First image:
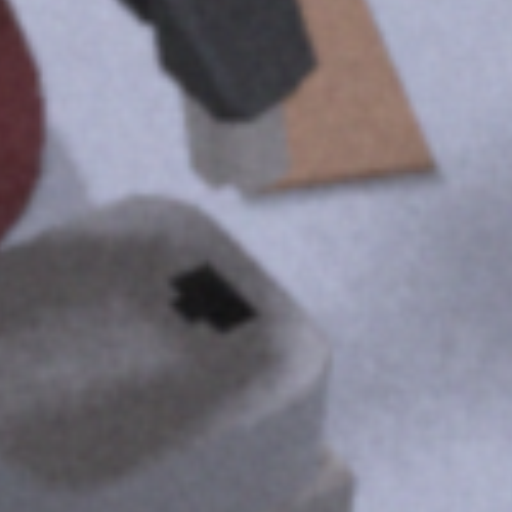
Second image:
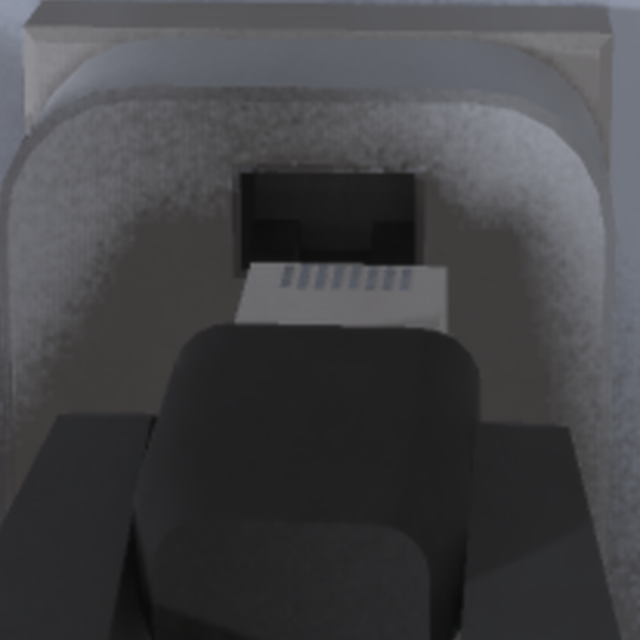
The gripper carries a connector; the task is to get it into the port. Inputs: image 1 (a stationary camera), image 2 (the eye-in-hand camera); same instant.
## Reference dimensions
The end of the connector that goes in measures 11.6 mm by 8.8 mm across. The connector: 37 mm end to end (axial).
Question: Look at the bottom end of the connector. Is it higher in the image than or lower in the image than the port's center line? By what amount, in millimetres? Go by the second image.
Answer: higher, 0.4 mm

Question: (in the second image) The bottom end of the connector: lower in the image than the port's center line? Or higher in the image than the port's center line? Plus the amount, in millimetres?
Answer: higher, 0.4 mm

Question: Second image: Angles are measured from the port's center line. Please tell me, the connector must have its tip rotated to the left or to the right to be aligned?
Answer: To the left.

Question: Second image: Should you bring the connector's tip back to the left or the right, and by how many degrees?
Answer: The left, 3°

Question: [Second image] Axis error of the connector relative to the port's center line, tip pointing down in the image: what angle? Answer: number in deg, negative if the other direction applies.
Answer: -8

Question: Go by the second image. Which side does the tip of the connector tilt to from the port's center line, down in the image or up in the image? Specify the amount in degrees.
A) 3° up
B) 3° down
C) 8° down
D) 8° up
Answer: D
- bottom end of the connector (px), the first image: (240, 161)
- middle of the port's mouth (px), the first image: (213, 298)
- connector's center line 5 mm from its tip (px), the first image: (236, 132)
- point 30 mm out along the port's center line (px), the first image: (228, 125)
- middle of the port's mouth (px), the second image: (328, 222)
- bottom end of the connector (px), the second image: (349, 314)
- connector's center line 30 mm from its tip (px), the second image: (303, 547)
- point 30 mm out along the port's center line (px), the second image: (308, 340)
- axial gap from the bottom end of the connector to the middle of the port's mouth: 25.5 mm
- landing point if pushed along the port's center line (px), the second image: (362, 216)
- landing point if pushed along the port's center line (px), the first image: (227, 307)
